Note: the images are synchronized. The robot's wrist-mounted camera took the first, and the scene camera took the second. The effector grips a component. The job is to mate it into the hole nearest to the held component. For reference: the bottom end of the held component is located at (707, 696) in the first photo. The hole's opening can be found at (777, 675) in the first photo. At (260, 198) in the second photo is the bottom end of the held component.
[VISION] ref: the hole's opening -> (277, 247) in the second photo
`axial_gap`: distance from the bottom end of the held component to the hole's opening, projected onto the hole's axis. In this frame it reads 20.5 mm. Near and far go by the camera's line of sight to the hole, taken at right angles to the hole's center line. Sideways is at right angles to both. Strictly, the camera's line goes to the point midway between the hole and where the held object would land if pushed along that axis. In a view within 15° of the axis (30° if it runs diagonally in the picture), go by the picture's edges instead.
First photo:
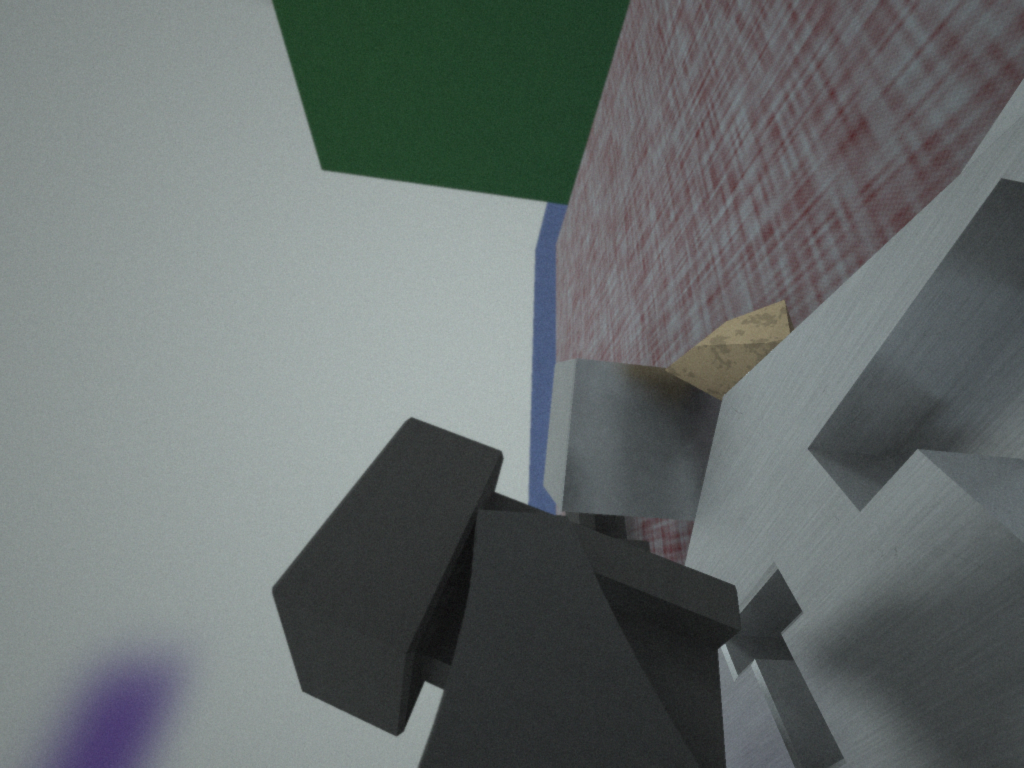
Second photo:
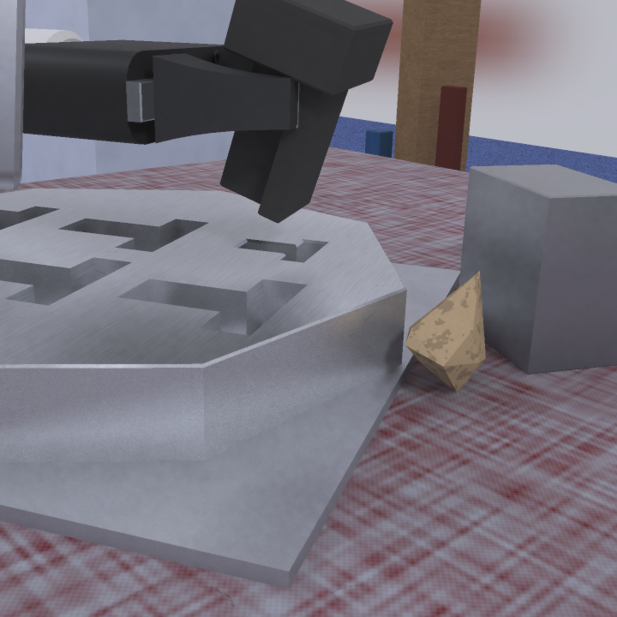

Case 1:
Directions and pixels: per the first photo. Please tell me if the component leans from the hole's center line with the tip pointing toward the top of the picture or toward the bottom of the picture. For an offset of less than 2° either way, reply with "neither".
down

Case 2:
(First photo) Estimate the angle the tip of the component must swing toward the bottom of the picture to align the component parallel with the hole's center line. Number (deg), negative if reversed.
-18.6

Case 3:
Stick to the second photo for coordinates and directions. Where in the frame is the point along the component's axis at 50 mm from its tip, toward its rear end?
(297, 76)

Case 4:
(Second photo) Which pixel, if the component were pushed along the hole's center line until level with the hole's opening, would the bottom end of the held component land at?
(259, 248)

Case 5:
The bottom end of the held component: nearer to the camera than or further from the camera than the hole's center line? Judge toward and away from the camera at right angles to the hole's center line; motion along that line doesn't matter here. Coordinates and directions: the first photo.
nearer

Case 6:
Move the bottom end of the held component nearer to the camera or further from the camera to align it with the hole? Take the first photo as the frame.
further

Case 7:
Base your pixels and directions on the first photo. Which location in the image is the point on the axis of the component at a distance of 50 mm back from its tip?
(471, 596)

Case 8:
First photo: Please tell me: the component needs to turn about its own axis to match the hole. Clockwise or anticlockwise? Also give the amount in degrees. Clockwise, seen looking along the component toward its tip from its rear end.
anticlockwise, 3.1°

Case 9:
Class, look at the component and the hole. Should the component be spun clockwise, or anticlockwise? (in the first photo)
anticlockwise

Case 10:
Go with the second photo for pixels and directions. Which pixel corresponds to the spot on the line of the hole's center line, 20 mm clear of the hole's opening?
(278, 198)

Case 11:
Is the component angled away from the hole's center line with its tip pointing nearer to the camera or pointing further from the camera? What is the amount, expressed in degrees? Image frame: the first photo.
nearer, 2.8°

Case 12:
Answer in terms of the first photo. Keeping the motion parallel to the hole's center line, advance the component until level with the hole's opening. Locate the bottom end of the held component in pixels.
(803, 699)
